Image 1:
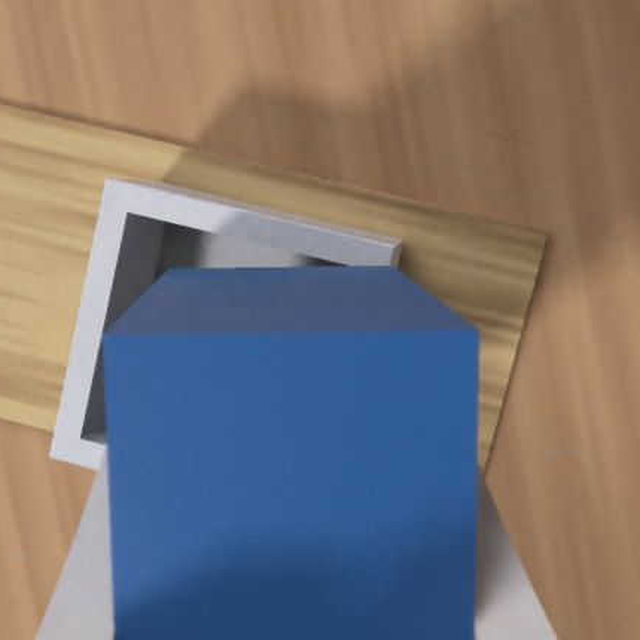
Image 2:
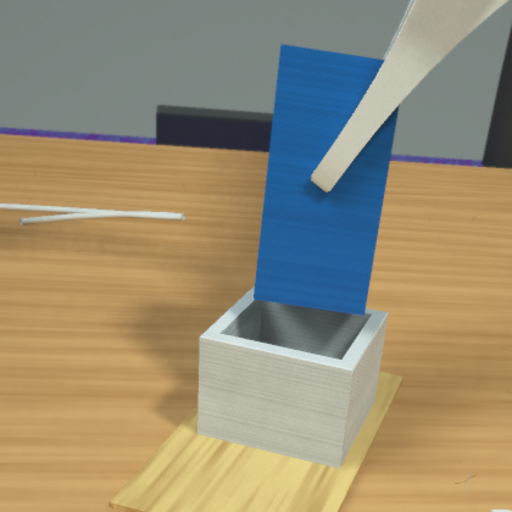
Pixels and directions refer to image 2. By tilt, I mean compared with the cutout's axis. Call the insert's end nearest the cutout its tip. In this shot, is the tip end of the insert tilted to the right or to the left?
It's tilted to the left.
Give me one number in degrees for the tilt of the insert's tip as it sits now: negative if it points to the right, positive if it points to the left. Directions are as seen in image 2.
+2°
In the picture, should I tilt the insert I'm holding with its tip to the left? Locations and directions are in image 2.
No
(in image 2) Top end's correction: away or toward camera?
toward
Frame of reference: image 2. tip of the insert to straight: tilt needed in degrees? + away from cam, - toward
+9°
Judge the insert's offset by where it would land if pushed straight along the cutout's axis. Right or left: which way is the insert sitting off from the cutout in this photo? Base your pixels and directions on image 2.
right
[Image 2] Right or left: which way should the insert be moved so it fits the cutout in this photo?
left
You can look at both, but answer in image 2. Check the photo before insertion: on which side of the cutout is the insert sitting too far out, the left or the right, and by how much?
The right, 3.1 mm
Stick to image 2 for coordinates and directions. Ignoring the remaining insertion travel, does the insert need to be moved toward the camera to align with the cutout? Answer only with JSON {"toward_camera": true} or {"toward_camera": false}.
{"toward_camera": true}
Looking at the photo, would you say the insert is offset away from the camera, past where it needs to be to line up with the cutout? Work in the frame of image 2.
Yes
